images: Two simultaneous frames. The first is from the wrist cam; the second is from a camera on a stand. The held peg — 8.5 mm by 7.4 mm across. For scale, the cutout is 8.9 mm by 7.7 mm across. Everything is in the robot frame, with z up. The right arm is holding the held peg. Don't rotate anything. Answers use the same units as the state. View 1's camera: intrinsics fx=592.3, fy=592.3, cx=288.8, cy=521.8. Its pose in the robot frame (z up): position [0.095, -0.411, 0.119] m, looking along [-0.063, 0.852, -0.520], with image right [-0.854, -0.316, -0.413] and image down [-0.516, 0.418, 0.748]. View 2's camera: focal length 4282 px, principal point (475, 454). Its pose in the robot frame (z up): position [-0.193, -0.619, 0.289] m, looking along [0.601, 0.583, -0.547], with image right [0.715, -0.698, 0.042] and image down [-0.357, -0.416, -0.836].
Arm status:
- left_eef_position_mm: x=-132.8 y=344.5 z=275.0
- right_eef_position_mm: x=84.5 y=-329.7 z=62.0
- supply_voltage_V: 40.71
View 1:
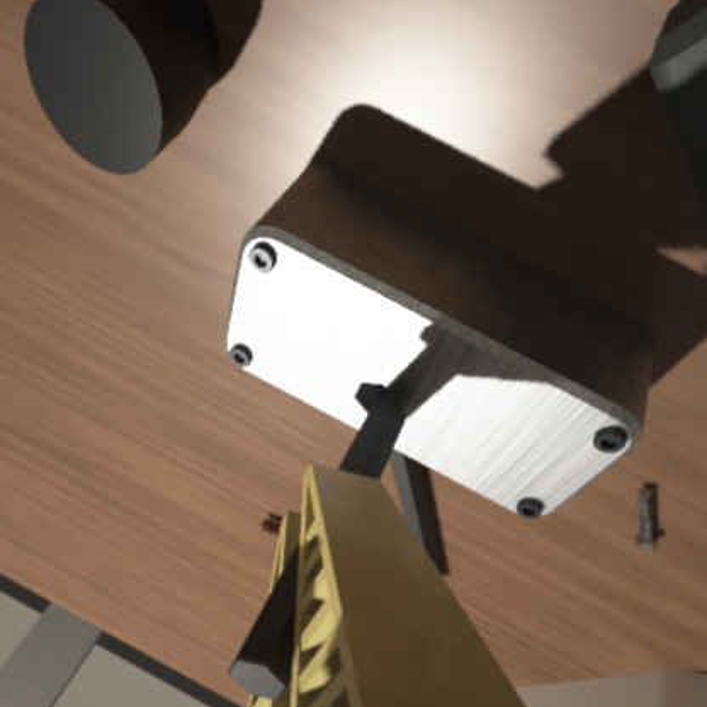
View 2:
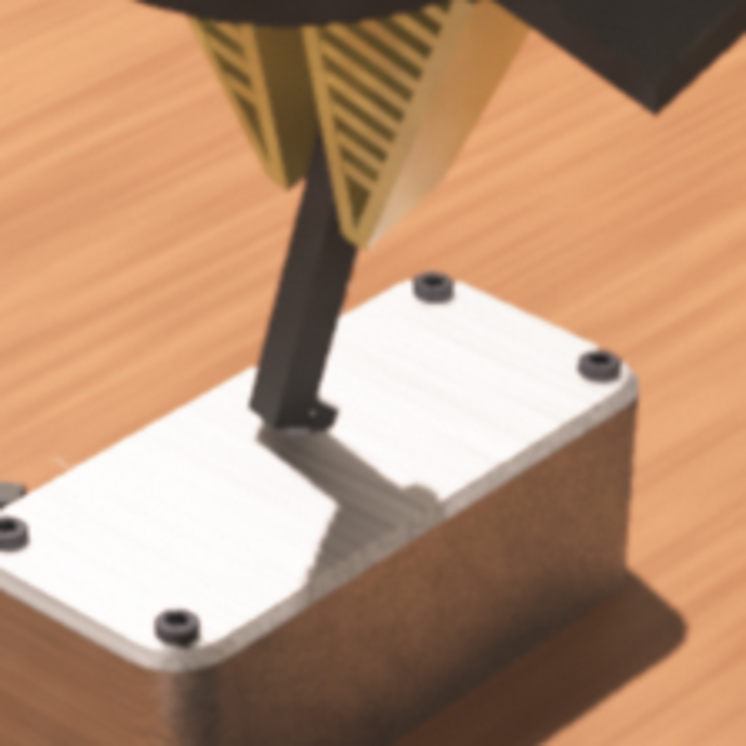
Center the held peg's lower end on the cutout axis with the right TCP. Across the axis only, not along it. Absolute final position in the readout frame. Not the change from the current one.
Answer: x=88.3 y=-329.3 z=62.0
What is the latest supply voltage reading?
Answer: 40.71 V
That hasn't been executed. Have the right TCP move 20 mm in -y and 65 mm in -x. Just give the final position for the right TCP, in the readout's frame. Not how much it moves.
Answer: x=19.5 y=-349.7 z=62.0
